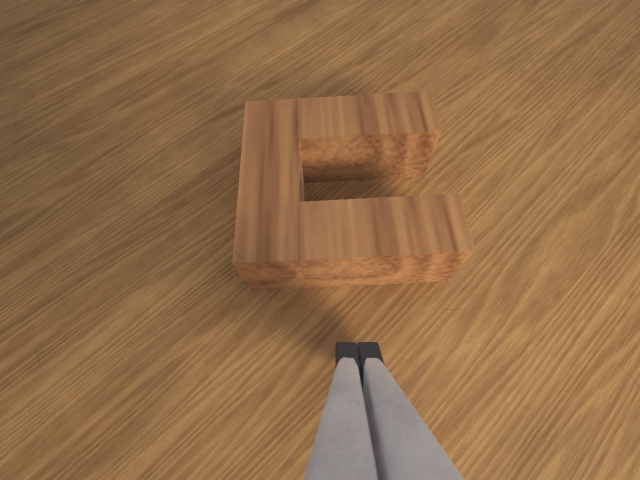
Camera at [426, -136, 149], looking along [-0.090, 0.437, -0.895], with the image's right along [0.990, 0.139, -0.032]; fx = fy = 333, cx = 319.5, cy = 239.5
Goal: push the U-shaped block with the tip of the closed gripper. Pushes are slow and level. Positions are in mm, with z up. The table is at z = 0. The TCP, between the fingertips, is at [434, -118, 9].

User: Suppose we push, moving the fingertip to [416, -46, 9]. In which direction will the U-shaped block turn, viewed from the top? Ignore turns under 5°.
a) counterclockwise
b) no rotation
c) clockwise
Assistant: b

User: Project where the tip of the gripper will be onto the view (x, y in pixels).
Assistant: [332, 201]

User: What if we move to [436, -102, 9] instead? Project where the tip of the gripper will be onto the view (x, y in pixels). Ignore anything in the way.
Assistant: [365, 317]

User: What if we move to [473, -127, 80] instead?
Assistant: [589, 389]

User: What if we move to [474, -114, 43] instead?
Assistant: [500, 349]

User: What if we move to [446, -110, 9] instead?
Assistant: [389, 342]
